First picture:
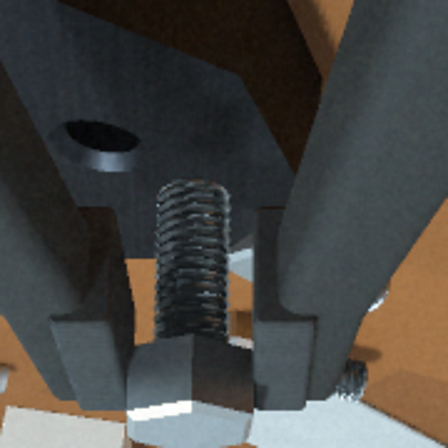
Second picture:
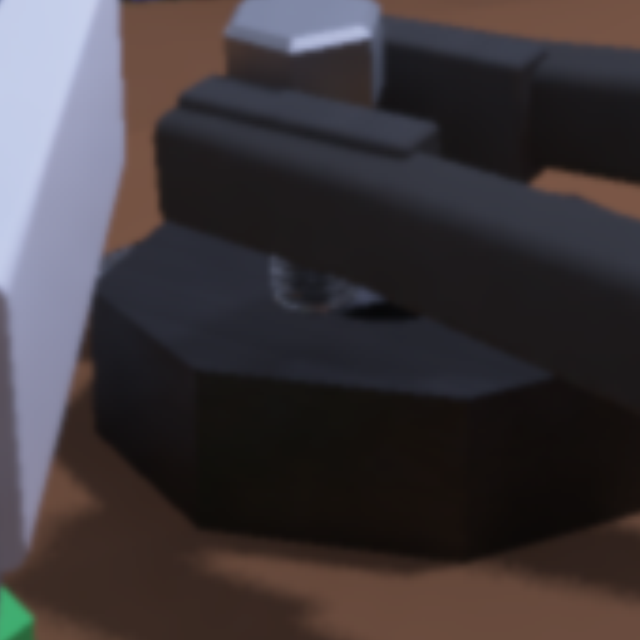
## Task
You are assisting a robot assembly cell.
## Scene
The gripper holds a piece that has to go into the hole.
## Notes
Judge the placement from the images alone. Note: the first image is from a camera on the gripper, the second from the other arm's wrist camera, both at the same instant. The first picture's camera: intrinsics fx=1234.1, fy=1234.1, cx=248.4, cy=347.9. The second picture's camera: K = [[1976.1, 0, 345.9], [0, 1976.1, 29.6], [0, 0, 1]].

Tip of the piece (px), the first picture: (193, 194)
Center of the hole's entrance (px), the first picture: (99, 147)
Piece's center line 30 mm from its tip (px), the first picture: (189, 402)
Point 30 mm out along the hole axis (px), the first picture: (56, 350)
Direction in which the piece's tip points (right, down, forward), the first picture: [0.00, -0.92, 0.39]
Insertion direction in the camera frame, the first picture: [0.15, -0.93, 0.33]
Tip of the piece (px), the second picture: (316, 293)
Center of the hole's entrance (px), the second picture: (384, 300)
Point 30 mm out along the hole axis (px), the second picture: (384, 55)
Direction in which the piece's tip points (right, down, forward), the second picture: [0.04, 0.93, 0.37]
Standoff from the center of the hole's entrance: 5.2 mm
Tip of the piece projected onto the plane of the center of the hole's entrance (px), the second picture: (317, 337)
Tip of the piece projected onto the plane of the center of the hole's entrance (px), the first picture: (200, 160)
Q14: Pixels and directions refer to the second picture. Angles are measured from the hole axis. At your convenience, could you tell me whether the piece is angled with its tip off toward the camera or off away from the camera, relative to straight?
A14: Away
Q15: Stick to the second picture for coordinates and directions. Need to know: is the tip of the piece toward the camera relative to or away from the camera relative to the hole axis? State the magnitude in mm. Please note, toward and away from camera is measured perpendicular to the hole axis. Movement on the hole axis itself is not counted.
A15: Toward, 11.6 mm
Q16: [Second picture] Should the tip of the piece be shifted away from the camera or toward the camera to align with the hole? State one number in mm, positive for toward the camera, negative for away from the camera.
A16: -11.6
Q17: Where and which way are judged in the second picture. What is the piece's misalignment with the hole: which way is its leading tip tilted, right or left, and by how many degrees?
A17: Right, 2 degrees
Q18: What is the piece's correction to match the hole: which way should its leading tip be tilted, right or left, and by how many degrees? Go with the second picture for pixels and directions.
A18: Left, 2 degrees
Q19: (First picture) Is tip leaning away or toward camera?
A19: away
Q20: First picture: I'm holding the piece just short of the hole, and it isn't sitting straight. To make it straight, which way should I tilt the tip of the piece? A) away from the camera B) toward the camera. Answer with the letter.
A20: B
